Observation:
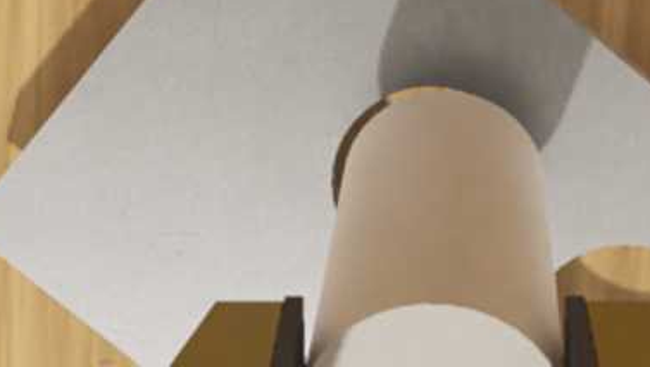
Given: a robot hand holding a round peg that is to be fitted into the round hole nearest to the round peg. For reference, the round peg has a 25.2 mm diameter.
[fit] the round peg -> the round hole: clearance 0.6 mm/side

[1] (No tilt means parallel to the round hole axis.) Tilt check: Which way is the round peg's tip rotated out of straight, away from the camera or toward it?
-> The tip is rotated 6° toward the camera.
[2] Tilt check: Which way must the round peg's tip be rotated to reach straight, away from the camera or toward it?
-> The tip must be rotated 6° away from the camera.
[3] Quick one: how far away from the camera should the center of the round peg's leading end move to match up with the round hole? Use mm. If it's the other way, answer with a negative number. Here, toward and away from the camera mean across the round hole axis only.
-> 3
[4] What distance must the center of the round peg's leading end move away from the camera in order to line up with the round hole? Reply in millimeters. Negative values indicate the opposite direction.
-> 3
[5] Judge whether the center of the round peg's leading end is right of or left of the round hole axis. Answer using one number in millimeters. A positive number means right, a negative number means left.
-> 2
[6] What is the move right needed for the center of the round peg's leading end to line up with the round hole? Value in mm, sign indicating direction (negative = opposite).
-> -2
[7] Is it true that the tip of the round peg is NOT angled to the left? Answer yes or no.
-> no
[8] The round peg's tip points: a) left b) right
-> a
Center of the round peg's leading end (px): (443, 185)
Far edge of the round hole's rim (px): (418, 278)
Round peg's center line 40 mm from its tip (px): (436, 347)
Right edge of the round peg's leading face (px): (543, 197)
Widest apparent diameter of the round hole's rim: 200 px
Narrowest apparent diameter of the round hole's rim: 191 px
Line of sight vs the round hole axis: 18°
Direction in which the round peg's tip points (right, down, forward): [0.02, -0.27, 0.96]
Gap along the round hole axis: 10 mm
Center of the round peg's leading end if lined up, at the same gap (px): (427, 207)
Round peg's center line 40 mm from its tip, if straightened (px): (428, 309)
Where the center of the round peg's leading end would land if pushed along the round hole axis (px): (446, 162)
